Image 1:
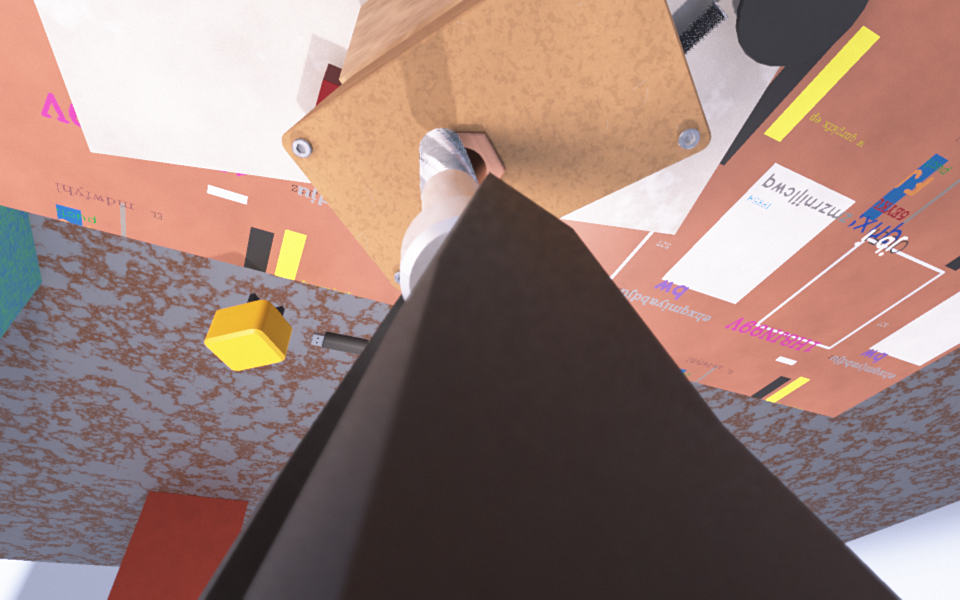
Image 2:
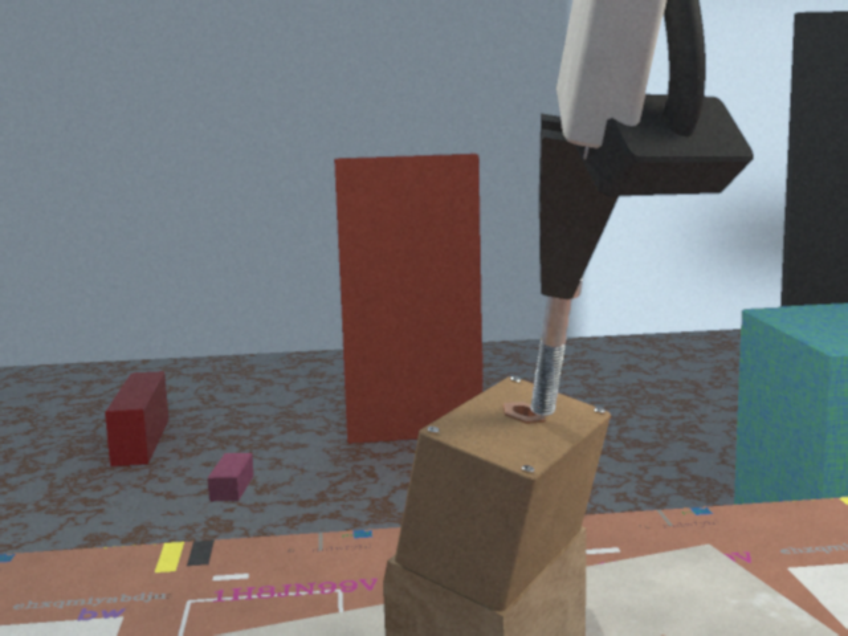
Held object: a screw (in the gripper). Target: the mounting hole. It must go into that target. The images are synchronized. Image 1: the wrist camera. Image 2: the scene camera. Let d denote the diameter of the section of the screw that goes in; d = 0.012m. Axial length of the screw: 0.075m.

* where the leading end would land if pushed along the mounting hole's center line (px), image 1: (443, 146)
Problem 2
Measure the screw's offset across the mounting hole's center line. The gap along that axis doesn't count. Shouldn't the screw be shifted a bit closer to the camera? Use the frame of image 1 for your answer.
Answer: No
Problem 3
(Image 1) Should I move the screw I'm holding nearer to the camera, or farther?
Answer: I should move it farther.
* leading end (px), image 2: (542, 409)
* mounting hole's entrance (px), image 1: (463, 170)
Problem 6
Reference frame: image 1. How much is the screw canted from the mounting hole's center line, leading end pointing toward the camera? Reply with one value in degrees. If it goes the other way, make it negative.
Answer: -9
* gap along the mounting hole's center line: 3.5 mm
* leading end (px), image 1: (441, 150)
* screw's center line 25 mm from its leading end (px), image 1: (447, 177)
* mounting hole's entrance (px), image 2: (524, 410)
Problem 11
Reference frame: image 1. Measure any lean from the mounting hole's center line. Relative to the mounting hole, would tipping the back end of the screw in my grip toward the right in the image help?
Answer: No
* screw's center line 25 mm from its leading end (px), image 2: (549, 366)
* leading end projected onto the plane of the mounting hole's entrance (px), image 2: (540, 415)
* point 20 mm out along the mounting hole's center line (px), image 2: (533, 373)
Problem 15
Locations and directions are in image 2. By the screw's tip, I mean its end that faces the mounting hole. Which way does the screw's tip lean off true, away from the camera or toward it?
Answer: Away
